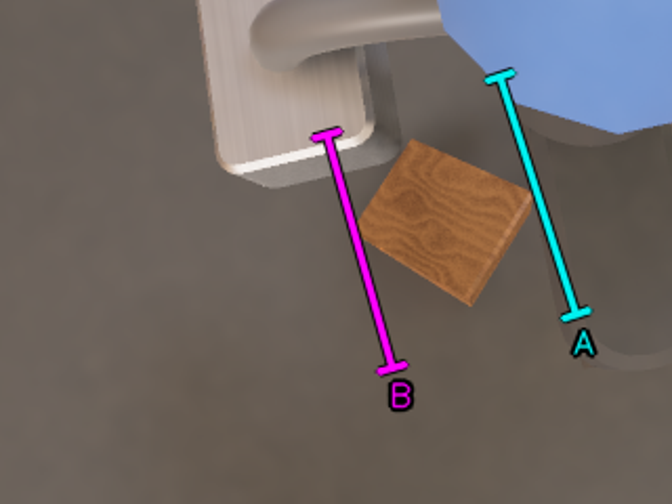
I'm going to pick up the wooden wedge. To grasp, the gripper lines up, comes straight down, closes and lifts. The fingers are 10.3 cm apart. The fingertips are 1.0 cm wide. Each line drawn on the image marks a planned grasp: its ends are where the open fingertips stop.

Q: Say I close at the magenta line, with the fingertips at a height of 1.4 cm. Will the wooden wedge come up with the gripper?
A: No
